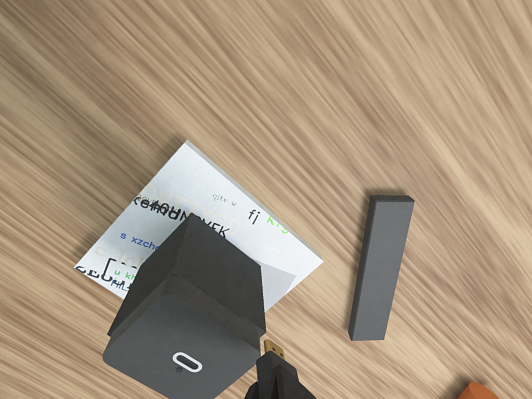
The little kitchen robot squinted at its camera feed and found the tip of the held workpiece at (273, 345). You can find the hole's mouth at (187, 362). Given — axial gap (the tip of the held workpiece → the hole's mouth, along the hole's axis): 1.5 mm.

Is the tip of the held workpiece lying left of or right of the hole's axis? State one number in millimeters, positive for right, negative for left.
27.5
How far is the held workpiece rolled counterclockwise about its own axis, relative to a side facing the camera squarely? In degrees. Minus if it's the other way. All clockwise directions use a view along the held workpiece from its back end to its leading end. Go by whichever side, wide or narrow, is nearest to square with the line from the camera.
36
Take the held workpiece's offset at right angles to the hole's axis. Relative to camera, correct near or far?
Far
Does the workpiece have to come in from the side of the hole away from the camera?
No
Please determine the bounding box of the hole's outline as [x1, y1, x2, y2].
[176, 354, 198, 369]
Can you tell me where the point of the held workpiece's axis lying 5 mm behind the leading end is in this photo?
(275, 358)
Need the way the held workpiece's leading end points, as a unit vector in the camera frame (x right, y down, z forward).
[-0.11, -0.41, 0.91]
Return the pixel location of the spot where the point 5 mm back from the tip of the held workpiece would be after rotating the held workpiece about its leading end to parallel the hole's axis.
(274, 358)
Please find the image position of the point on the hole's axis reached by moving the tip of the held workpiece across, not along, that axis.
(186, 366)
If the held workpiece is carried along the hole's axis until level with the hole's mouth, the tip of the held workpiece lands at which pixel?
(273, 342)
